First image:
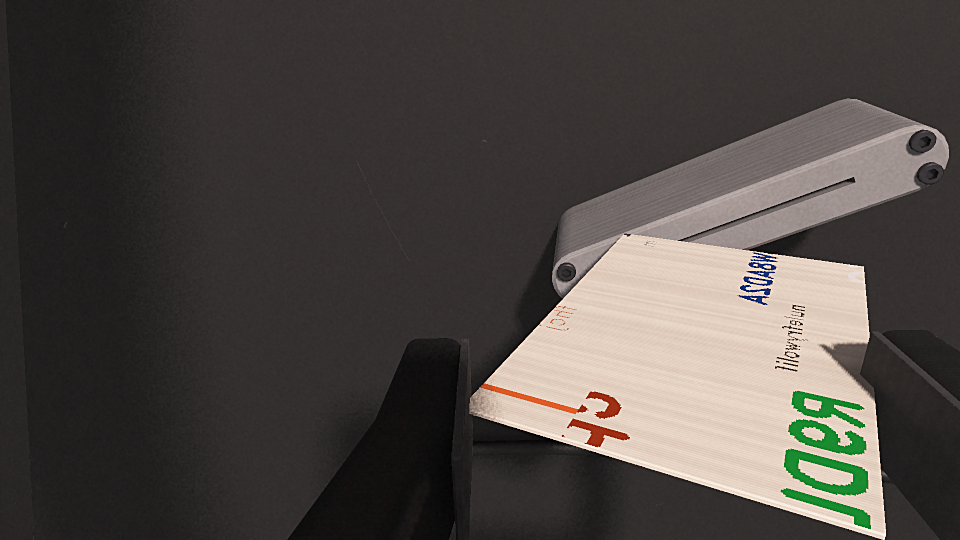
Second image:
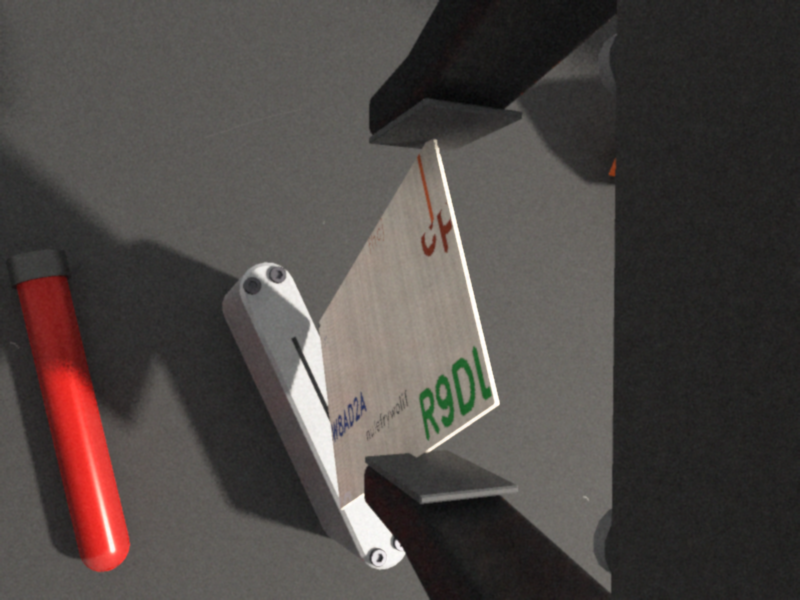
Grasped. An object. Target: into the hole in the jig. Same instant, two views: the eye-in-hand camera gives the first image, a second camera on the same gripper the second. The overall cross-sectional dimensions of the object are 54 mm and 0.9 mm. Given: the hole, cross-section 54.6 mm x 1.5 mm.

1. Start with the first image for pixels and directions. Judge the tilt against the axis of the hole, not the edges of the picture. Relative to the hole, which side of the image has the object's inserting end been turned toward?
Right

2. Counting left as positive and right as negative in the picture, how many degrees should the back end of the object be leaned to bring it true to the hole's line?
-19°

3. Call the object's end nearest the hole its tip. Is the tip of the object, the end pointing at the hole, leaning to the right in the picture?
Yes

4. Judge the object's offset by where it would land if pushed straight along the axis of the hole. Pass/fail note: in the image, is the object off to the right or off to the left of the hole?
Off to the left

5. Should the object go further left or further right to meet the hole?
right

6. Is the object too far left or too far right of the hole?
left

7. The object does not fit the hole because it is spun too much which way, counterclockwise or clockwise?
clockwise

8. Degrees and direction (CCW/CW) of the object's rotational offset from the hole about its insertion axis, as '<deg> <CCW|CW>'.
24 CW

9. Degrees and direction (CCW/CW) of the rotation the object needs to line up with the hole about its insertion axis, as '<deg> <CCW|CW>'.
24 CCW

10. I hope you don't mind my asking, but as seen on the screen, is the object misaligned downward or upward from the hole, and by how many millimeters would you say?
Downward, 3.7 mm
